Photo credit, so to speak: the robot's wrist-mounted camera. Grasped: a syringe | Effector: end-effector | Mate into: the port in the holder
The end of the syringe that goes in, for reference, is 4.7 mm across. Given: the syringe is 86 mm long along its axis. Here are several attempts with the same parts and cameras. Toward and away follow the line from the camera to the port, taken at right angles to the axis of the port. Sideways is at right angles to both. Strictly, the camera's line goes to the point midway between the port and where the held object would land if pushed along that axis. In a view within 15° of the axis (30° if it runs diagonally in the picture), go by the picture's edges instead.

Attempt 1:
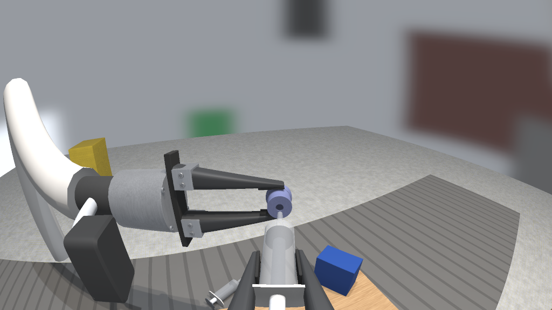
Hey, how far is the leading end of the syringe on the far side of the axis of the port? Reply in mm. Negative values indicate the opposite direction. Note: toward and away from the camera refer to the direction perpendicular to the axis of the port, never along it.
3

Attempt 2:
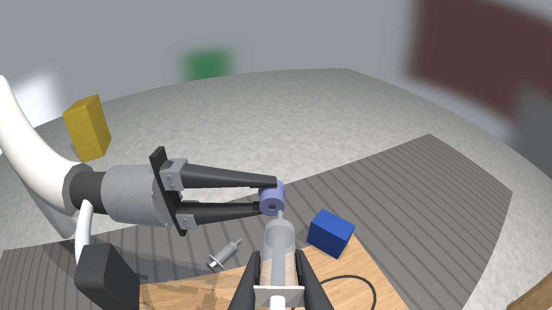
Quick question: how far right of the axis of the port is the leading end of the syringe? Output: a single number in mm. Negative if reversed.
6
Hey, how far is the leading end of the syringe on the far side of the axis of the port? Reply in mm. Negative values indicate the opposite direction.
3

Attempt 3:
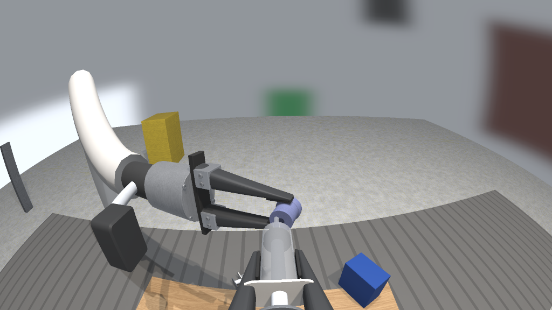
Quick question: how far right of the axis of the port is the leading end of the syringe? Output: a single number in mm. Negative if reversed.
-4
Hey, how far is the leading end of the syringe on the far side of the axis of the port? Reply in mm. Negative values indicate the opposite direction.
-2

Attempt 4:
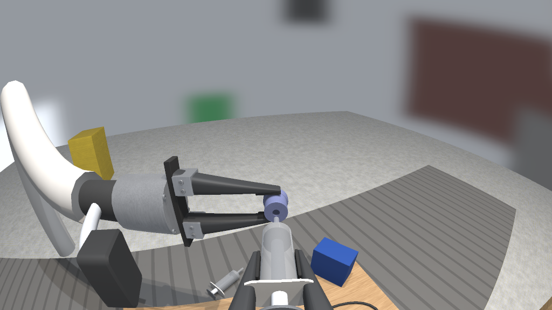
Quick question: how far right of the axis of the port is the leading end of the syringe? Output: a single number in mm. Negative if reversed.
0
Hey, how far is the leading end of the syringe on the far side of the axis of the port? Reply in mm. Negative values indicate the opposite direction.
0

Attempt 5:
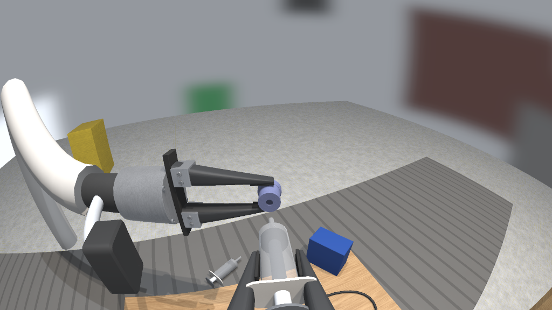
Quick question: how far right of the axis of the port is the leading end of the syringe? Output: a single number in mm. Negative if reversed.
1
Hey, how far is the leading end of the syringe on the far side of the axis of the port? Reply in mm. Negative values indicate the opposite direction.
3
